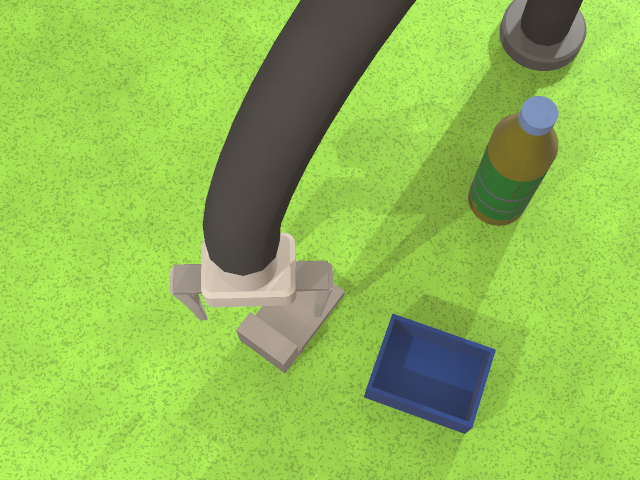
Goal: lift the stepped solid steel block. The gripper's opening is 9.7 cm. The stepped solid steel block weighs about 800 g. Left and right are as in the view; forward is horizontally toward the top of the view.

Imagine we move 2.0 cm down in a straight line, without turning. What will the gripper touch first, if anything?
Nothing
